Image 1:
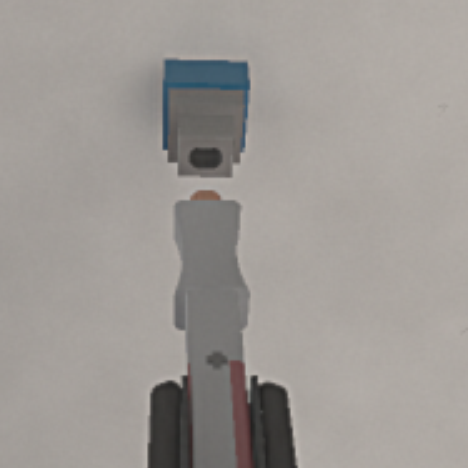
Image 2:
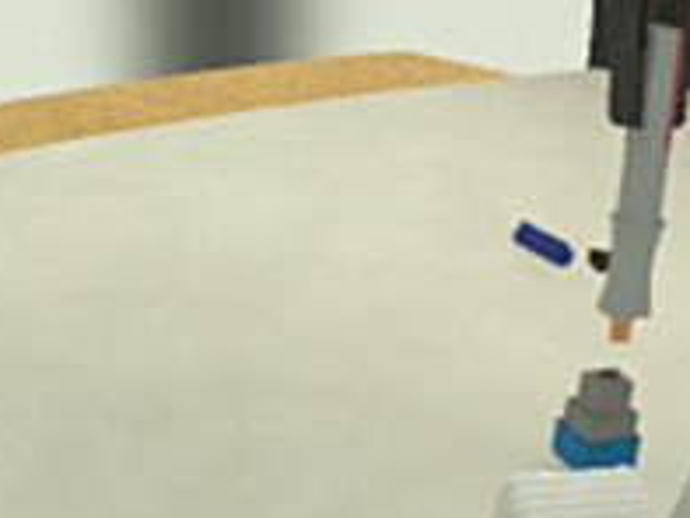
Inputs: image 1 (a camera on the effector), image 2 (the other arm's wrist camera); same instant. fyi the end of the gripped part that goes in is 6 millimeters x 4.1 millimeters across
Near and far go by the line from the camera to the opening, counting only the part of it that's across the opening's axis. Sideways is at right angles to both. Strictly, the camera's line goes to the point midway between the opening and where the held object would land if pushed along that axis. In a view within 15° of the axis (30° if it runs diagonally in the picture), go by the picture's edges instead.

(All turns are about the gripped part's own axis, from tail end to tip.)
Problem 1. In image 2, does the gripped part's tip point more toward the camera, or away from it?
away
